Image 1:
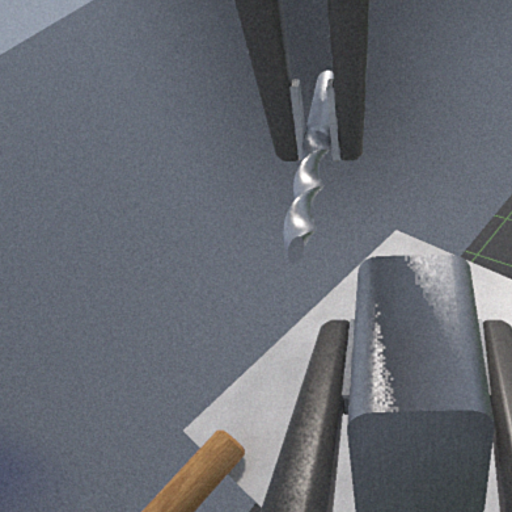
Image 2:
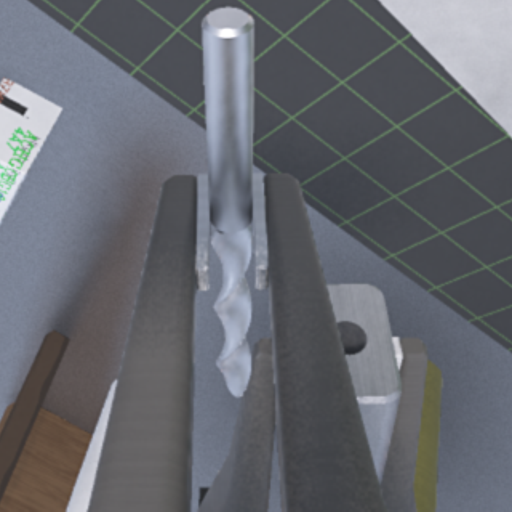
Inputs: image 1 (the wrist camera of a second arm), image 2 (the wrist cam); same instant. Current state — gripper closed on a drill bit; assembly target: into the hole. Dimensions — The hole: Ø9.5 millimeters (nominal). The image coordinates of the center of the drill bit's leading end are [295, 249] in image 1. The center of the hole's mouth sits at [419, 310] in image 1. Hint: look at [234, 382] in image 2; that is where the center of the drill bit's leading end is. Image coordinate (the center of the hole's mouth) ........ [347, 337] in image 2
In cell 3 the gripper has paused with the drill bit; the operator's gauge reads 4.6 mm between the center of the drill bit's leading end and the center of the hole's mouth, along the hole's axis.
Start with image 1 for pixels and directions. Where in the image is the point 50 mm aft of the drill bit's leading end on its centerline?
[317, 142]
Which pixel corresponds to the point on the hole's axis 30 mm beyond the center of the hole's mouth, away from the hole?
[416, 233]
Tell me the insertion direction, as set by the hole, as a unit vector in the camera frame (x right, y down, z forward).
[0.03, 0.62, -0.78]
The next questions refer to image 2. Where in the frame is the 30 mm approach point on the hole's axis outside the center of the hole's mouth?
[358, 252]
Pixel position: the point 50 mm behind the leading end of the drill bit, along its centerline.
[231, 223]
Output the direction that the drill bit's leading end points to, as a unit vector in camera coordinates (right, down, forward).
[0.01, 0.77, 0.64]
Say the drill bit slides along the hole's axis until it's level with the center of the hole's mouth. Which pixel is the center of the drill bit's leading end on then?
[234, 394]
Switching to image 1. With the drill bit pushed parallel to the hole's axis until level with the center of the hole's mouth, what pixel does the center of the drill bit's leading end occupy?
[293, 262]
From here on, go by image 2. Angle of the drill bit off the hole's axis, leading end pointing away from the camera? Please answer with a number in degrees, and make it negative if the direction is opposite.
0
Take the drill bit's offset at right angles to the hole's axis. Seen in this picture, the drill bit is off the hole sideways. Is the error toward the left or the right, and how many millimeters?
Toward the left, 24.9 mm
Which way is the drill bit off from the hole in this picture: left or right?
left
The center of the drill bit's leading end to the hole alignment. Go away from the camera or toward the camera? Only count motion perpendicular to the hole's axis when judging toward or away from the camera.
Away
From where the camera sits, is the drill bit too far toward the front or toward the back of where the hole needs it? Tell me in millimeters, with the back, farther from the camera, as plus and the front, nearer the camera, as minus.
-17.6 mm
